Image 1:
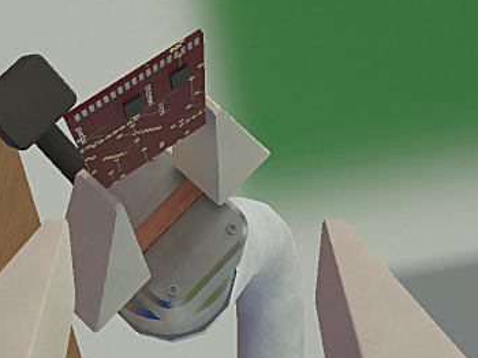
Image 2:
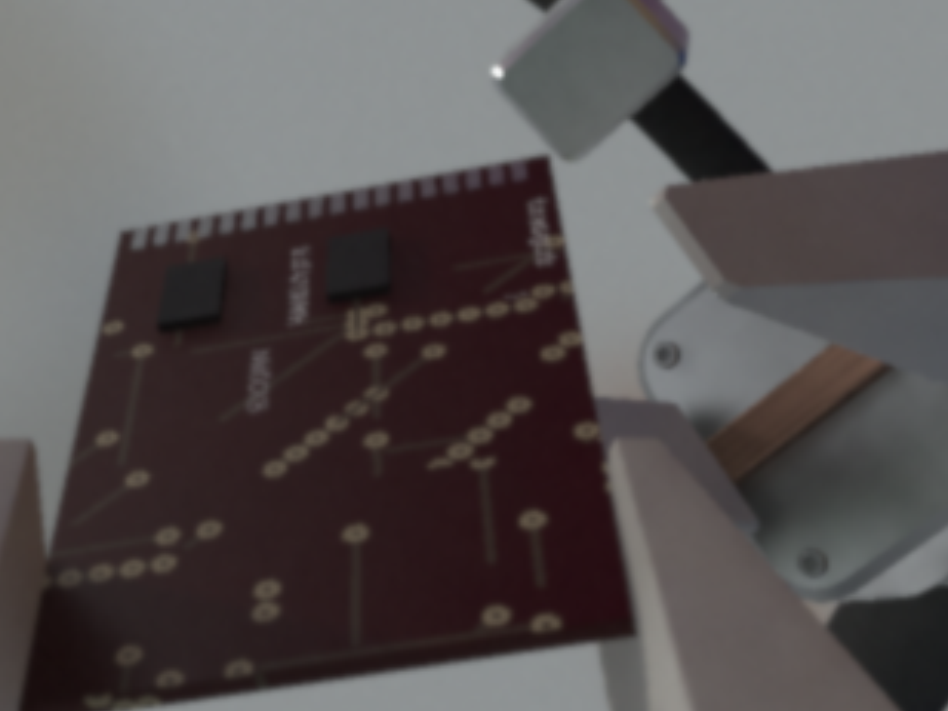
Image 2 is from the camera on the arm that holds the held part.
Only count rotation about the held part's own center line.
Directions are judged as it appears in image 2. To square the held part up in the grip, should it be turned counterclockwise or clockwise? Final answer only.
clockwise
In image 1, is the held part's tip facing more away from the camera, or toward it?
toward
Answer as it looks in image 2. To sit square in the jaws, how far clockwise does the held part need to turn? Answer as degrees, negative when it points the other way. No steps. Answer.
12
